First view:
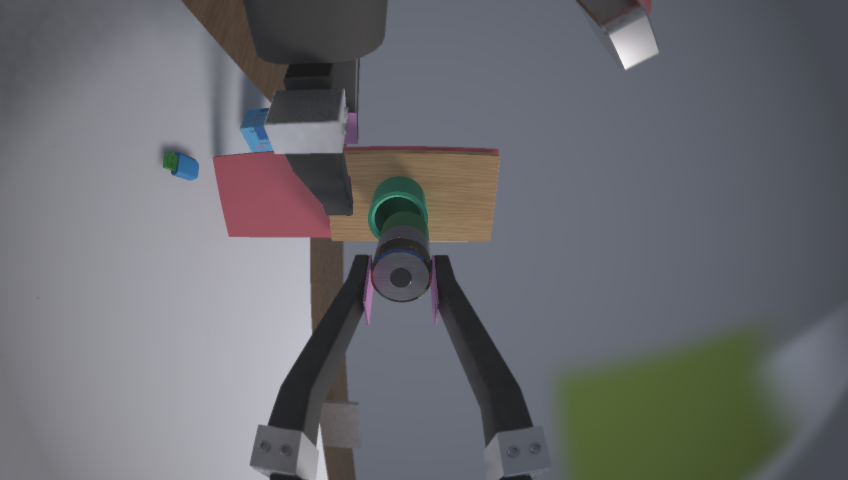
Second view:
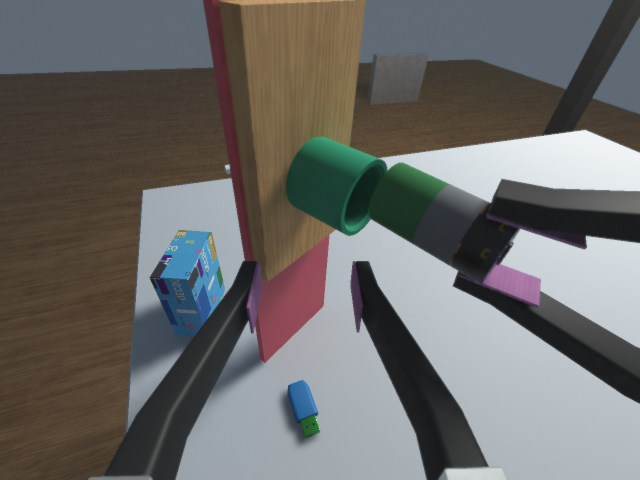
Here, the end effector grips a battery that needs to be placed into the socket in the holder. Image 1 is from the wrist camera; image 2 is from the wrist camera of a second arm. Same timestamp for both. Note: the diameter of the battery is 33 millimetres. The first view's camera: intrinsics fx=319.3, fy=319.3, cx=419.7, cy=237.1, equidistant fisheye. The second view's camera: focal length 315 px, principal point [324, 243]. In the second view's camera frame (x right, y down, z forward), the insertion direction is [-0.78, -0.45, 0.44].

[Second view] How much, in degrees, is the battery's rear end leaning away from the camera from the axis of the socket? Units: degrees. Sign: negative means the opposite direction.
-2
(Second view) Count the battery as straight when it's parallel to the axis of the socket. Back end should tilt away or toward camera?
away
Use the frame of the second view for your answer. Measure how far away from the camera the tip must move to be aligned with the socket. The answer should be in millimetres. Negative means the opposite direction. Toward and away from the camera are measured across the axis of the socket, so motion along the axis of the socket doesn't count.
-2
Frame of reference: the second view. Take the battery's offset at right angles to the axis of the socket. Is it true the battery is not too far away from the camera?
No
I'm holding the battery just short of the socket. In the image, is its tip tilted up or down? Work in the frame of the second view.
Up
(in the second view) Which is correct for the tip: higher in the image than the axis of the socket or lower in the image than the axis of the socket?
higher
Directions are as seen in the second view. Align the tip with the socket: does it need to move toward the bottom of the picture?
yes
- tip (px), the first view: [405, 233]
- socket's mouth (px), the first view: [397, 220]
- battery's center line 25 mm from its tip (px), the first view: [403, 248]
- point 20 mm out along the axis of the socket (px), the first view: [397, 232]
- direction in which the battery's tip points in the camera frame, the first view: [0.00, -0.39, 0.92]
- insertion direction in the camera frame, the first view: [-0.03, -0.46, 0.89]
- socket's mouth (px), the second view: [365, 199]
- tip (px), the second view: [387, 192]
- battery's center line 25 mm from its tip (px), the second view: [430, 214]
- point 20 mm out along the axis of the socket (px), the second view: [398, 214]
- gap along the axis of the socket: 9 mm
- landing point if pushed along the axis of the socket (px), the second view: [373, 186]
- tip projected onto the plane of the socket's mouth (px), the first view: [405, 228]
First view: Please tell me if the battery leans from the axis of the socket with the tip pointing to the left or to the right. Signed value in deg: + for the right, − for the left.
2
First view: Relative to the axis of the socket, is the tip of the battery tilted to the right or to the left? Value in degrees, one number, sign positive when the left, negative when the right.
-2
